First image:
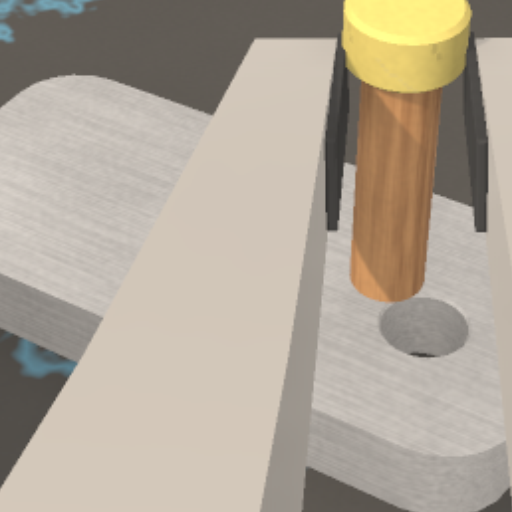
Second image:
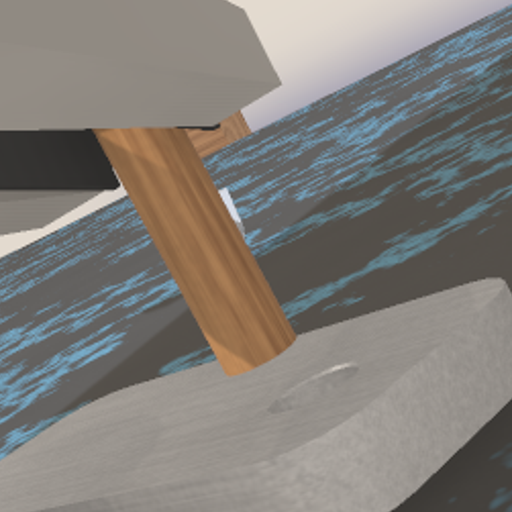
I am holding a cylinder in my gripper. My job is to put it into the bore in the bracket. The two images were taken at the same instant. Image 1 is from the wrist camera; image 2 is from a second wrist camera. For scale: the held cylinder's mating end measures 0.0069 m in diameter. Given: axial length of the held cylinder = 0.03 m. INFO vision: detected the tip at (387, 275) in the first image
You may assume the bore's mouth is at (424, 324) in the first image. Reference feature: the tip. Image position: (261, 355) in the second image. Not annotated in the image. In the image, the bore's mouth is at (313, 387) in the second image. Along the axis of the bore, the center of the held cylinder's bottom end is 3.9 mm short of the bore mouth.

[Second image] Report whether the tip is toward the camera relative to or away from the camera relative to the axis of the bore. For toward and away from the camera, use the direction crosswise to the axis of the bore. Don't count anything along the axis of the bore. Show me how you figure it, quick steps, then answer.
The second image: tip at (261, 355), bore at (313, 387)
The first image: tip at (387, 275), bore at (424, 324)
Let g be the gap along the axis, d the offset away from the second image's camera, and s the offset to the right in the second image
s ≈ -2.7 mm
In the second image it looks 4.5 mm out along the axis: 0.98 g + 0.21 d = 4.5
In the first image it looks 4.1 mm out along the axis: 0.74 g + 0.61 d + 0.29 s = 4.1
Solving: g = 3.9 mm, d = 3.3 mm
=> away

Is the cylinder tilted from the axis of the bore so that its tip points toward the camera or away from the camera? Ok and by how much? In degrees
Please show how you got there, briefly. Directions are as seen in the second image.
If it were straight, the cylinder would be seen about 80° from end-on
It's seen about 77° from end-on
Its upper end leans 80 - 77 = 3° toward the camera, so its tip points away from the camera
=> away, 3°

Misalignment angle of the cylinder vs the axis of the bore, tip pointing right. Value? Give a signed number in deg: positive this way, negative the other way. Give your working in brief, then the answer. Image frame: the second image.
Tip at (261, 355)
20 mm back along its center line: (150, 151)
If it were straight, that would be at (153, 149)
The difference has a component of 3.6 px left
At about 11.67 px/mm, that's 3.6 / 11.67 = 0.3 mm
Its upper end leans asin(0.3 / 20) = 1° that way, so its tip points right
=> 1
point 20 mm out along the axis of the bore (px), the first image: (439, 150)
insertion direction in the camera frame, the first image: [-0.01, 0.85, 0.52]
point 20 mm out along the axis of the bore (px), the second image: (203, 176)
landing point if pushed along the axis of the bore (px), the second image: (281, 395)
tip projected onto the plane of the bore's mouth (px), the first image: (384, 307)
